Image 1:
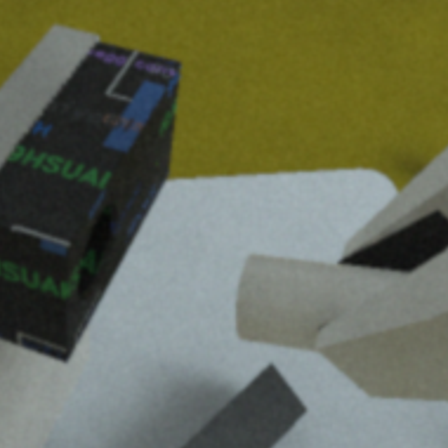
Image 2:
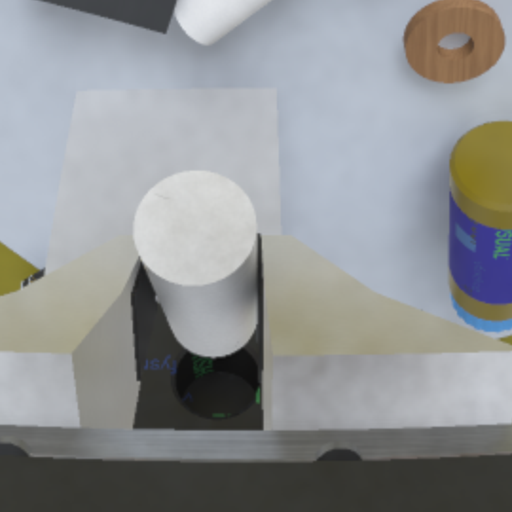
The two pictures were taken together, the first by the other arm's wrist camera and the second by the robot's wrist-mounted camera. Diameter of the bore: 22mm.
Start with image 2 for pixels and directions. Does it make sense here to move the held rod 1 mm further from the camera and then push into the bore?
Not yet. Swing the held rod's rear end 2 deg to the right and 13 deg further from the camera, pivoting on its tip. Then make that move, and guide it straight in.
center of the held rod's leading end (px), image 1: (247, 296)
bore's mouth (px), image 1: (98, 251)
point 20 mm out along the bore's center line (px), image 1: (179, 277)
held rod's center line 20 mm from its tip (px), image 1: (340, 310)
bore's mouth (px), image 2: (217, 376)
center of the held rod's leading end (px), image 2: (213, 313)
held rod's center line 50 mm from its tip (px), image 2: (194, 227)
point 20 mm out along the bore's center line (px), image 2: (214, 341)
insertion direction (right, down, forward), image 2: [0.00, 0.55, 0.83]
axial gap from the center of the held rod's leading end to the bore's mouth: 36 mm
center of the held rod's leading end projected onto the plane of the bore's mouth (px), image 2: (218, 380)
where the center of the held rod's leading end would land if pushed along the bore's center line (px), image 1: (97, 248)
